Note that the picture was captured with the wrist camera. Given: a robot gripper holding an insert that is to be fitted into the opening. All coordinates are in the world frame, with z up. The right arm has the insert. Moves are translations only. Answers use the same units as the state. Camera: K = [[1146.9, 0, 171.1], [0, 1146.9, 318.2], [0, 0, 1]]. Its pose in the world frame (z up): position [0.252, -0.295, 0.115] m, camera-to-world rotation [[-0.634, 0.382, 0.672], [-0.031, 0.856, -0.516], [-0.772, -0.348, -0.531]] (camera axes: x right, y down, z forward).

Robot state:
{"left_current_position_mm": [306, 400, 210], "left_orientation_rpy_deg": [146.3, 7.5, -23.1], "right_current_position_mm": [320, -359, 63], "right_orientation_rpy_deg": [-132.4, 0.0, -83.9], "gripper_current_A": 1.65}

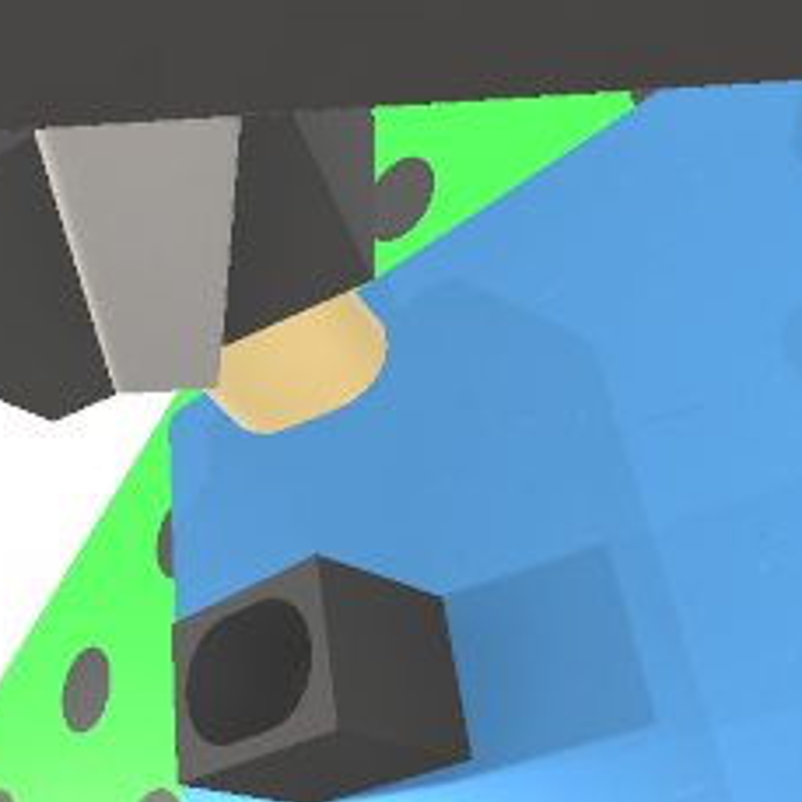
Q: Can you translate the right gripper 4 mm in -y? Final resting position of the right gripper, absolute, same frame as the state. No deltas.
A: [320, -363, 63]
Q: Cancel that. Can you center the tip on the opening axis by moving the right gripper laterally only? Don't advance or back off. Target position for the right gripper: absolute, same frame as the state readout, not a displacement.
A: [345, -337, 63]
